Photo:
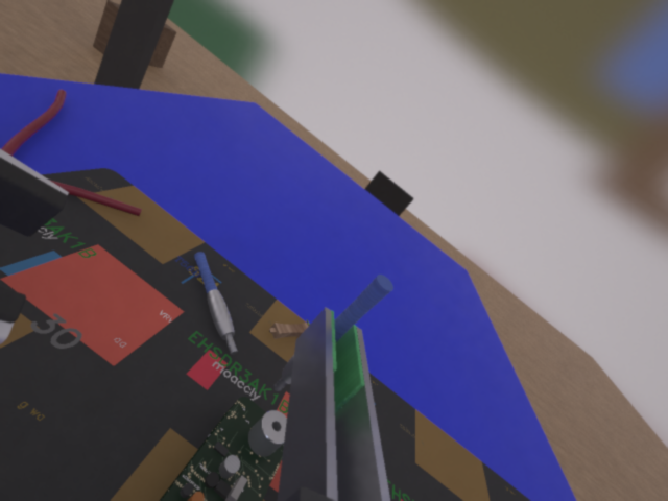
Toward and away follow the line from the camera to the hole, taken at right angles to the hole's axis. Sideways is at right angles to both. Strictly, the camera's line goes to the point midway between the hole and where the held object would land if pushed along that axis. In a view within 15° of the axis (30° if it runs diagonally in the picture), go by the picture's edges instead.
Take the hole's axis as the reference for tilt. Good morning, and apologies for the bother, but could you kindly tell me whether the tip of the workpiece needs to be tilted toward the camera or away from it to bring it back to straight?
Toward
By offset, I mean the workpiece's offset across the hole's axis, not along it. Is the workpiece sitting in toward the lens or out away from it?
out
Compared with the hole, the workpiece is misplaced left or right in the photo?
Left
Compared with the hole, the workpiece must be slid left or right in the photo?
Right
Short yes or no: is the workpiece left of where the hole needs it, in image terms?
Yes
